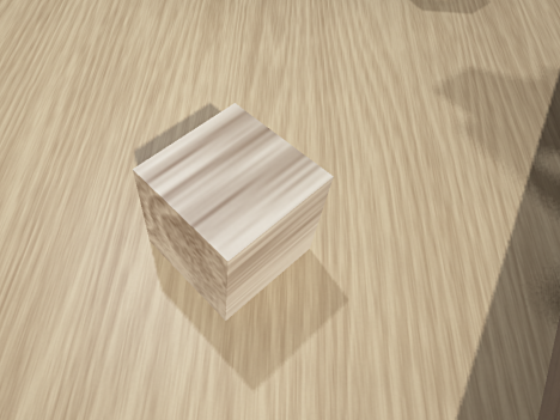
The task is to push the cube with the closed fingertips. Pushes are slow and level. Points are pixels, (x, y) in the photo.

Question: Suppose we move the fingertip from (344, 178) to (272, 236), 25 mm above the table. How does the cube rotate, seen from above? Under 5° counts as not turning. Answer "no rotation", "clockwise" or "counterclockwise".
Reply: clockwise
